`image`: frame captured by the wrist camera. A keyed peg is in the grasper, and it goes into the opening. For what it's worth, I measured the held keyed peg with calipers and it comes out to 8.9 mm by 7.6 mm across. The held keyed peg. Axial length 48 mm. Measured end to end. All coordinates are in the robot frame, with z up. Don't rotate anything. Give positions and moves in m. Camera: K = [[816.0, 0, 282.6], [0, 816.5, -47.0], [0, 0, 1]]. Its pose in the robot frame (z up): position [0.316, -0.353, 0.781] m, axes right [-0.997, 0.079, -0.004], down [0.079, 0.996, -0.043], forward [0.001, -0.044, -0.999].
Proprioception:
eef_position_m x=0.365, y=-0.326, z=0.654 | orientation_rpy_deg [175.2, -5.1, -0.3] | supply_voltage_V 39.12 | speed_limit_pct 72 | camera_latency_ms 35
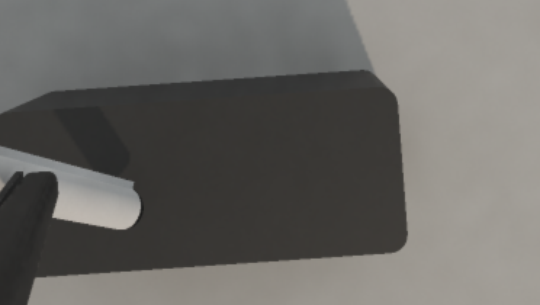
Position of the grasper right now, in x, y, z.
x=0.365, y=-0.326, z=0.654

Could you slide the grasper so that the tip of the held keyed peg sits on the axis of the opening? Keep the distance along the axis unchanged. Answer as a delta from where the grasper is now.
x=0.002, y=0.001, z=0.000

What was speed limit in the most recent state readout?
72%

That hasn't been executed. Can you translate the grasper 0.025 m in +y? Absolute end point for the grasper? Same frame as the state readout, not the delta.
x=0.365, y=-0.301, z=0.654
